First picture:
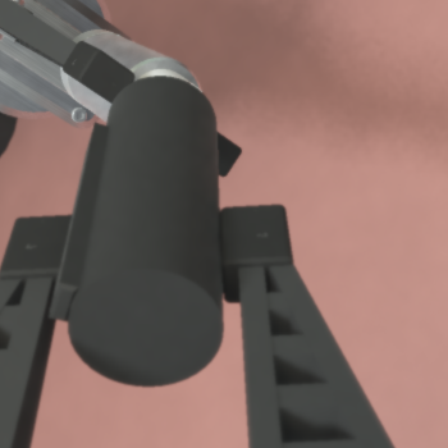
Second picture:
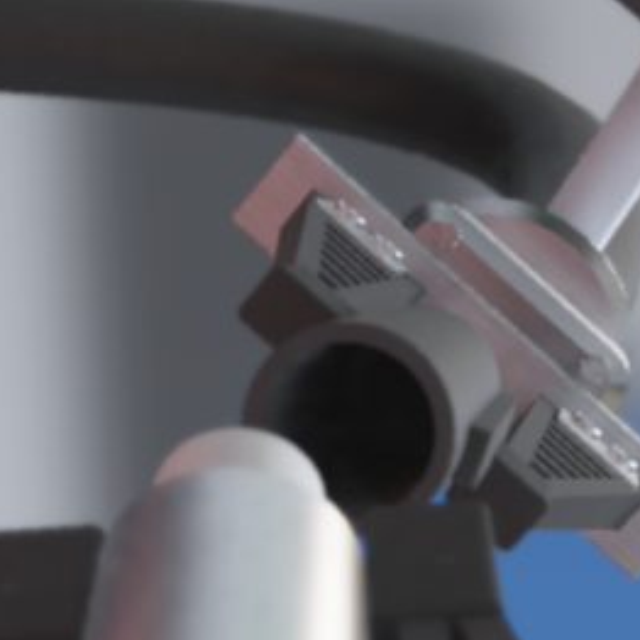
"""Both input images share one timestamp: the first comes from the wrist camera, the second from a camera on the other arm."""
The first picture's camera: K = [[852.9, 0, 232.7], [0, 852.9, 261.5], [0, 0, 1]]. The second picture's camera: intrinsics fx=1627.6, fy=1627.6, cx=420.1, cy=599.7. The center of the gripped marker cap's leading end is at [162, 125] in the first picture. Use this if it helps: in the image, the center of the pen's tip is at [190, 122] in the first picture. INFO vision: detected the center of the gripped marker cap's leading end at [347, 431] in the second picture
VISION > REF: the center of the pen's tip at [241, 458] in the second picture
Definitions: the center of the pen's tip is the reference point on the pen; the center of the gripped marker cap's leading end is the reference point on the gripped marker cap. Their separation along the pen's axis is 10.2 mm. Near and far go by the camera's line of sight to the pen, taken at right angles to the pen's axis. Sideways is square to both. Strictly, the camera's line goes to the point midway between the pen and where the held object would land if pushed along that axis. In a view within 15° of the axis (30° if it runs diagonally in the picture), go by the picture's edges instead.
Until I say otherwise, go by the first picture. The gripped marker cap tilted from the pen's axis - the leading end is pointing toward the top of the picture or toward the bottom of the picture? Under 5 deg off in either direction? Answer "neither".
Up
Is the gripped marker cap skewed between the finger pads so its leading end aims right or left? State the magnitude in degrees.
0 deg
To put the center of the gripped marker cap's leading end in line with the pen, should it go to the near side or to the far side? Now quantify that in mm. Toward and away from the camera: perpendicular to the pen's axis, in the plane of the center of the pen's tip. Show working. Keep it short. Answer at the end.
The first picture: leading end at [162, 125], pen at [190, 122]
The second picture: leading end at [347, 431], pen at [241, 458]
Let g be the gap along the axis, d the offset away from the first picture's camera, and s the offset downward in the first picture
s ≈ 3.4 mm
In the first picture it looks -4.2 mm out along the axis: 0.41 g + 0.91 d - 0.02 s = -4.2
In the second picture it looks 3.2 mm out along the axis: 0.51 g - 0.1 d - 0.85 s = 3.2
Solving: g = 10.2 mm, d = -9.1 mm
Answer: 9.1 mm to the far side
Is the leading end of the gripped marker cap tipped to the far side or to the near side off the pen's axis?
Far side
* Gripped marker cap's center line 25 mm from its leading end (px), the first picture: [156, 197]
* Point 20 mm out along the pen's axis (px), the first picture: [230, 145]
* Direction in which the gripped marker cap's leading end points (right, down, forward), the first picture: [-0.03, -0.59, 0.81]
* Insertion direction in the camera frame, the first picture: [-0.40, -0.35, 0.85]
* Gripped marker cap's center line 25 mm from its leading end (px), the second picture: [384, 408]
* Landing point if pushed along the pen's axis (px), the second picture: [348, 489]
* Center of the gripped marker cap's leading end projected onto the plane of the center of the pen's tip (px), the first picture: [144, 114]
